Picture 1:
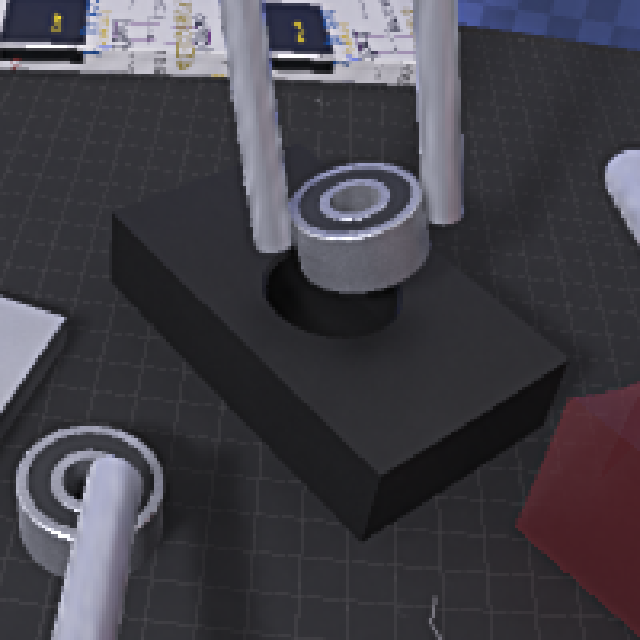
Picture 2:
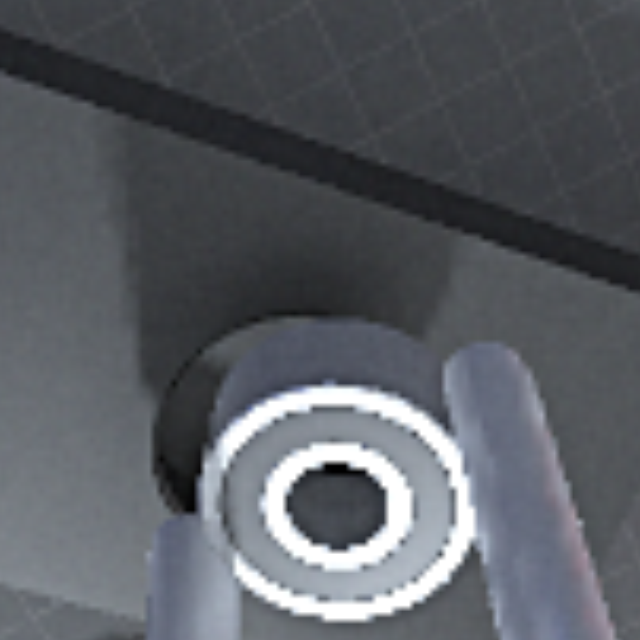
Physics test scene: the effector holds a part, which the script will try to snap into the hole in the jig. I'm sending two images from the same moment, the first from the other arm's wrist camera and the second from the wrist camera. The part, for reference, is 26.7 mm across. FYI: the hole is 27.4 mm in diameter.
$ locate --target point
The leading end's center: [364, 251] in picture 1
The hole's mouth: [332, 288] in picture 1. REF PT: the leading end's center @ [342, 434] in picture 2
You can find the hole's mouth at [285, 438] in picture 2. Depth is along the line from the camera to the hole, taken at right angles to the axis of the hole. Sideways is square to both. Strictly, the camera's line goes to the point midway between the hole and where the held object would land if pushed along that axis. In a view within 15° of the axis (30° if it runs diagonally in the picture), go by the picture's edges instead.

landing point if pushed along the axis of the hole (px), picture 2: [320, 397]
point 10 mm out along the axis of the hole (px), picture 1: [339, 251]

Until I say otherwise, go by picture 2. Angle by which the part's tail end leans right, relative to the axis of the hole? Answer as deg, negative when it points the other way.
-18

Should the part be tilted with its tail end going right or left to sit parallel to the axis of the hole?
right
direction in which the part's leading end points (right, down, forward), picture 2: [0.12, -0.43, 0.89]

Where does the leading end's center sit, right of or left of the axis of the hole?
right
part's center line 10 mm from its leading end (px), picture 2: [338, 489]
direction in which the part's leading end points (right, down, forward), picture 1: [0.20, 0.83, 0.52]

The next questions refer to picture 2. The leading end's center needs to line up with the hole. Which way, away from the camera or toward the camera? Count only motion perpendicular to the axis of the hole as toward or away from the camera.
away
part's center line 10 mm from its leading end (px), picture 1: [357, 211]
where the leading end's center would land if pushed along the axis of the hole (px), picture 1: [358, 283]
